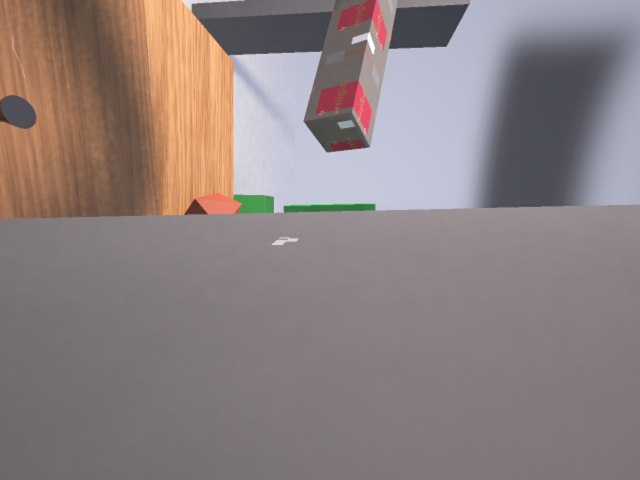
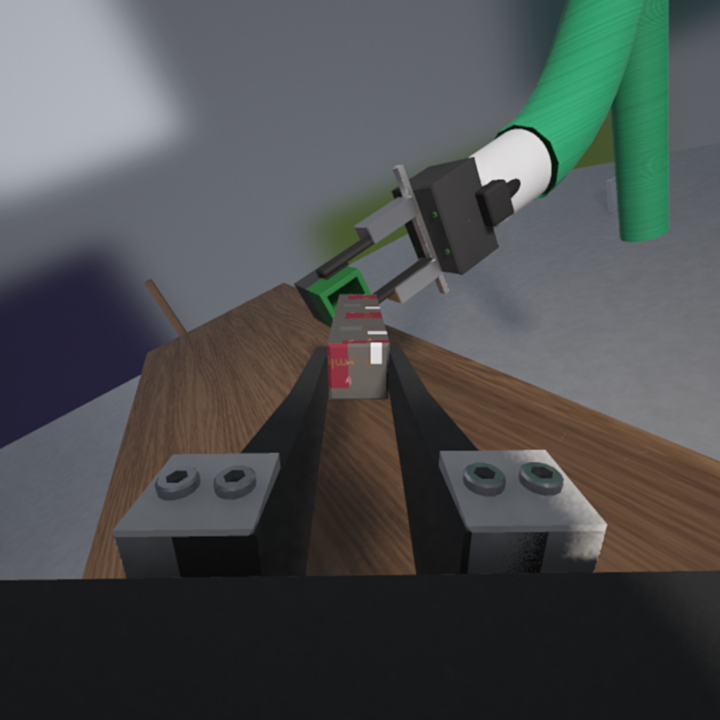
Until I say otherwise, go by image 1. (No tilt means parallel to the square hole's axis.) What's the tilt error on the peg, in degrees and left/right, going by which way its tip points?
12° left
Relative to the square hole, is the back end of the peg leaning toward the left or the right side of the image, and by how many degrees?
Toward the right side, 12 degrees
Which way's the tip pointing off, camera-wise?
Toward the camera.
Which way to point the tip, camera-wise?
Away from the camera.
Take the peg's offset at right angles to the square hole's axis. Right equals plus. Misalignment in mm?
4.4 mm
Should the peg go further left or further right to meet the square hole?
left
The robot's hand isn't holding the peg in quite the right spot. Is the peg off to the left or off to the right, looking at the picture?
It's off to the right.
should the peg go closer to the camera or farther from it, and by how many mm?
closer to the camera, 8.6 mm
